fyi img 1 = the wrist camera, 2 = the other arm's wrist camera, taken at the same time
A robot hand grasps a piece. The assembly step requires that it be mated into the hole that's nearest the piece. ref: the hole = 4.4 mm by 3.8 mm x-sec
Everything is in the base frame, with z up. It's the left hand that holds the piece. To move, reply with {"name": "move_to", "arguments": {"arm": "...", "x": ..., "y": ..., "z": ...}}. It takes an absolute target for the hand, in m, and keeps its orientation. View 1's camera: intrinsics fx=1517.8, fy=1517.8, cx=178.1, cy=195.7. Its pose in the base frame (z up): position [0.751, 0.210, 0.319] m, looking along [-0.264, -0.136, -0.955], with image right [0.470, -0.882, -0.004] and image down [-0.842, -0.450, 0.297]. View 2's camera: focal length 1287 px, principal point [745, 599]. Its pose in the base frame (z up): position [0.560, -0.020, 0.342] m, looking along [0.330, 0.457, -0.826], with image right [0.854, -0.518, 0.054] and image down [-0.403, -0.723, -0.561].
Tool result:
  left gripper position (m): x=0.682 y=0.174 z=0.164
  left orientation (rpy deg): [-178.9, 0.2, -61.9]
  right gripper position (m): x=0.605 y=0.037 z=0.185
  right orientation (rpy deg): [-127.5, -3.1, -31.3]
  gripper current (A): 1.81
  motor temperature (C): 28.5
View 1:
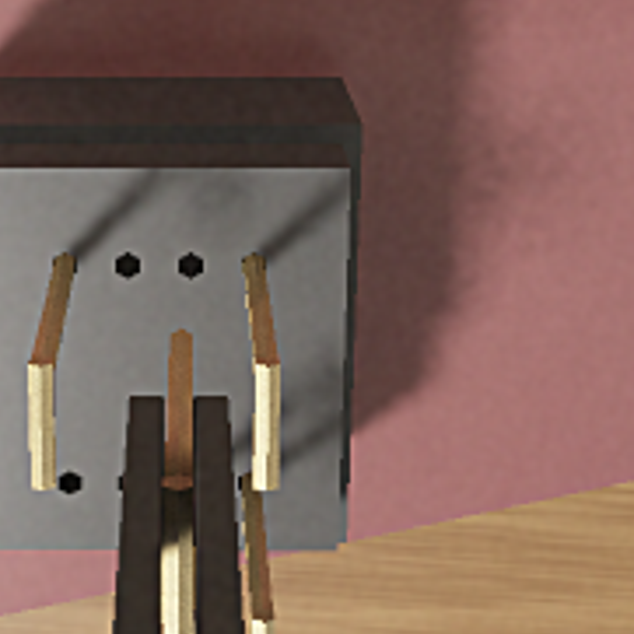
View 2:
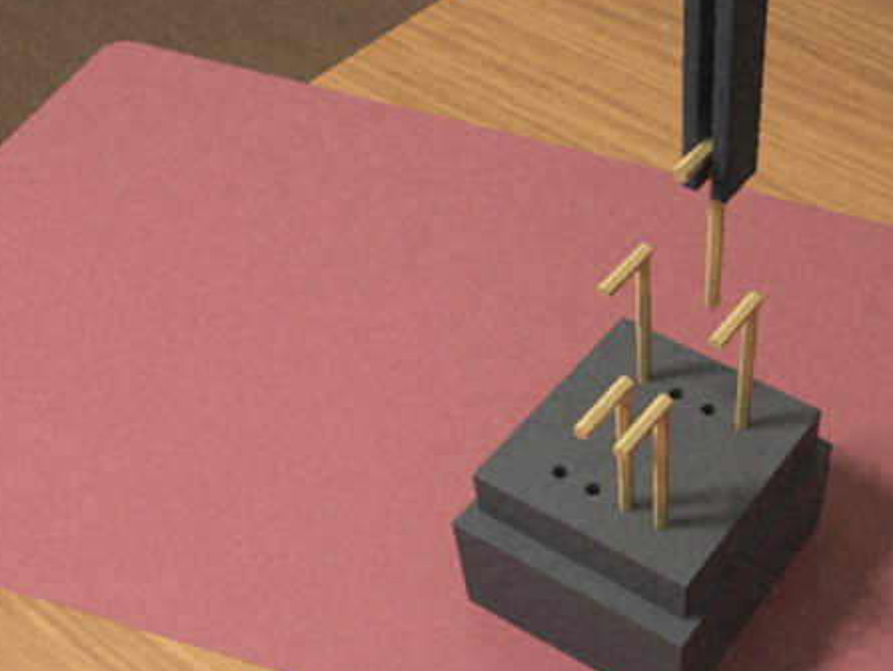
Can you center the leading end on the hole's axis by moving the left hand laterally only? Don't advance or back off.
{"name": "move_to", "arguments": {"arm": "left", "x": 0.681, "y": 0.172, "z": 0.164}}
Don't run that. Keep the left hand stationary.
{"name": "move_to", "arguments": {"arm": "left", "x": 0.682, "y": 0.174, "z": 0.164}}
